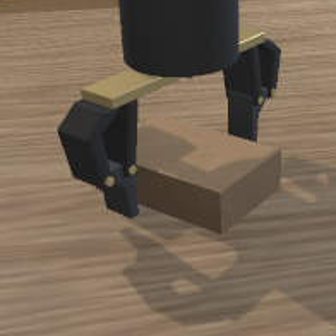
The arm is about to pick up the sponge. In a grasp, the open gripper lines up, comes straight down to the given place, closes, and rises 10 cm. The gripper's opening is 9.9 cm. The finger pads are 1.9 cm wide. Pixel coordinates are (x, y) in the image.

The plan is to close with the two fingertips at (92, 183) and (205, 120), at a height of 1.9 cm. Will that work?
Yes
